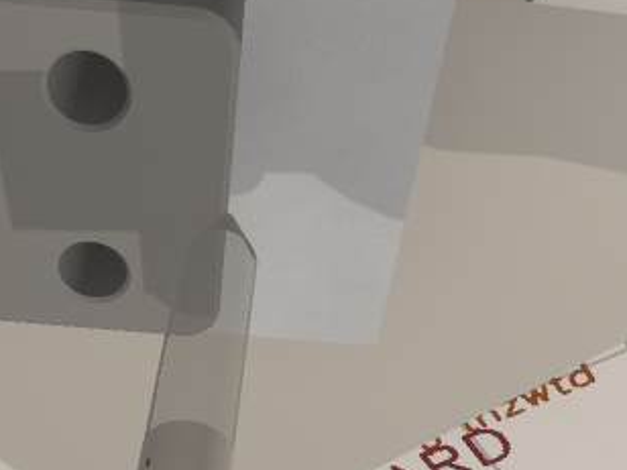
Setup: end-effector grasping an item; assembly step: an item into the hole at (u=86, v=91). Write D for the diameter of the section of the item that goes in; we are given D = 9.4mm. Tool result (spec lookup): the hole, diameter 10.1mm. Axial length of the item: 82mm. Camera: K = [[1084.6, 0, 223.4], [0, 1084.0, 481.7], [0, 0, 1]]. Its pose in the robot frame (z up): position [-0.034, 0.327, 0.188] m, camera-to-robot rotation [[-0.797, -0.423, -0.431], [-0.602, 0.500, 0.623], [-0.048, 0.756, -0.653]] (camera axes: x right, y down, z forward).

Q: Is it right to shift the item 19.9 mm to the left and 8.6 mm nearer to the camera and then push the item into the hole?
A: Not yet. Swing the item's rear end 2.8 degrees to the right, pivoting on its leading end. Then make that move, and push it straight in.

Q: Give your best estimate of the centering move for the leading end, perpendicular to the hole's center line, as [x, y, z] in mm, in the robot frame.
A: [21.6, 1.1, 0.0]

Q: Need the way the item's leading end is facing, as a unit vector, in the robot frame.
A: [-0.04, -0.03, -1.00]

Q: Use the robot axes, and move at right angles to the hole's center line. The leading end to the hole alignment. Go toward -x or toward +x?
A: +x

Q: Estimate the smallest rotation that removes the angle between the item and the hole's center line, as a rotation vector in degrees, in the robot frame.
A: [2, -2, 0]

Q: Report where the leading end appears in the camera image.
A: (225, 220)

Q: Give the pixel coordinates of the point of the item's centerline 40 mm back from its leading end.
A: (188, 449)

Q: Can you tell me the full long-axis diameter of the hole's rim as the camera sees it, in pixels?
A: 83 px

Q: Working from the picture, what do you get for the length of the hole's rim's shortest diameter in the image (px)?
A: 71 px

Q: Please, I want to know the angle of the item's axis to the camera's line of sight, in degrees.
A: 35.9 degrees

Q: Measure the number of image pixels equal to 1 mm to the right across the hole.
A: 8.1

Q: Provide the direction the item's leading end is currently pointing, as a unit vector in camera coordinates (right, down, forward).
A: [0.10, -0.75, 0.65]

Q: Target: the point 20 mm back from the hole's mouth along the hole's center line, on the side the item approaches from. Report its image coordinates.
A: (63, 183)

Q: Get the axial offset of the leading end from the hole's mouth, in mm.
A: 9.1 mm

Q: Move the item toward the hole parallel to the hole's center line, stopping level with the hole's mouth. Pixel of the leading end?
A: (228, 179)

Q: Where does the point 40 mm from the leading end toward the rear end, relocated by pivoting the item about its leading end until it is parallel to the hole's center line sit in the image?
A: (207, 450)
